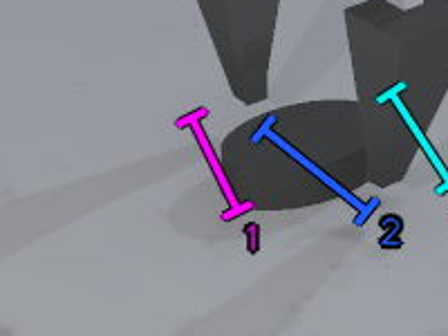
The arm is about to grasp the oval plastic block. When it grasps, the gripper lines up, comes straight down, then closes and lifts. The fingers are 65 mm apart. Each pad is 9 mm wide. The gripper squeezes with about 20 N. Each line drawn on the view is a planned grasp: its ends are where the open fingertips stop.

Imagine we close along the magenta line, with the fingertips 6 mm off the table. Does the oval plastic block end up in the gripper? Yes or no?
No
